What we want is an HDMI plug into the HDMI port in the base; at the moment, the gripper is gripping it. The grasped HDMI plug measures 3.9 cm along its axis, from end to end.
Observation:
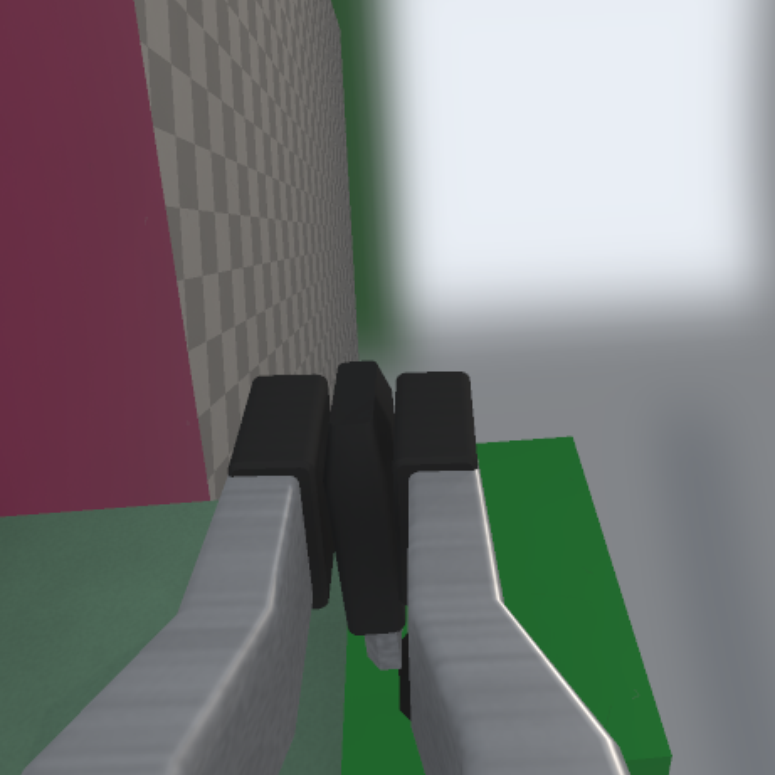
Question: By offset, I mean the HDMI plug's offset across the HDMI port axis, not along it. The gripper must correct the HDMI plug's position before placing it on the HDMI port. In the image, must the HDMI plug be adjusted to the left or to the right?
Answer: To the right
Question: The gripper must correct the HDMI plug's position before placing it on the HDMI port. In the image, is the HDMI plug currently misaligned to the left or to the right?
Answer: To the left
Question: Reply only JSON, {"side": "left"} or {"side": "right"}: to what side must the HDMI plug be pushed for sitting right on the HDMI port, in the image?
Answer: {"side": "right"}
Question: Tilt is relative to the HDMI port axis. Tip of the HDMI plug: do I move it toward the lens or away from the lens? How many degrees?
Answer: Away from the lens, 2°
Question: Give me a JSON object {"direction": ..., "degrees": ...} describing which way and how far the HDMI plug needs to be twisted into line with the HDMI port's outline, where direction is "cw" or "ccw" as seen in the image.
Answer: {"direction": "ccw", "degrees": 2}
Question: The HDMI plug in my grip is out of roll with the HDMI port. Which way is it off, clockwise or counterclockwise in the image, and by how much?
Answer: Clockwise, by 2°.
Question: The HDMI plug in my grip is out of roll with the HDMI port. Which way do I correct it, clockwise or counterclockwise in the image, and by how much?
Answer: Counterclockwise, by 2°.
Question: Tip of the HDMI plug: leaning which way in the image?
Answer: Right
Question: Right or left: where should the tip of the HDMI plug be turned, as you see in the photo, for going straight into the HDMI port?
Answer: left
